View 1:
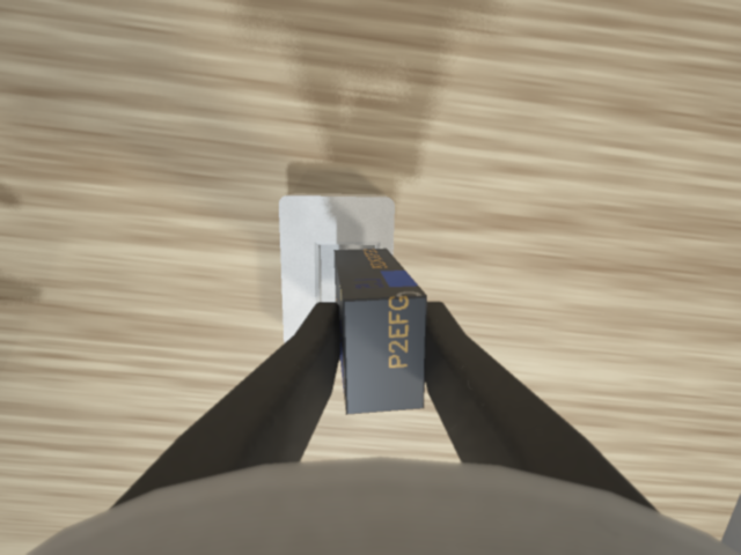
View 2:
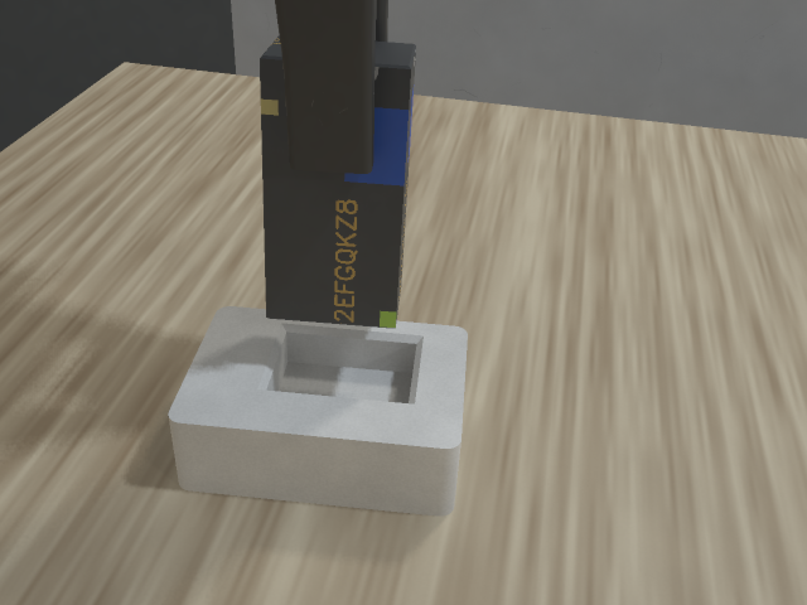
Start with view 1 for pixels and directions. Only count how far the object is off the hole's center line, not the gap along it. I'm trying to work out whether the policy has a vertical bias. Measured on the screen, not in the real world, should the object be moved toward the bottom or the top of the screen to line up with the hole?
Bottom
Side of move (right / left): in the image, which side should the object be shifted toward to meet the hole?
Left
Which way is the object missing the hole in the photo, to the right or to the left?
It's missing it to the right.
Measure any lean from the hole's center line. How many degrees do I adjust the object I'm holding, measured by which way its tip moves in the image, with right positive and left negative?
5.2°
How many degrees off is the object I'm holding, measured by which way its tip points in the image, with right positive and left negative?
-5.2°
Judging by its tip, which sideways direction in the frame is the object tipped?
Left
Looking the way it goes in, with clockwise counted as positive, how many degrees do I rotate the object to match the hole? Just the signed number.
+1.6
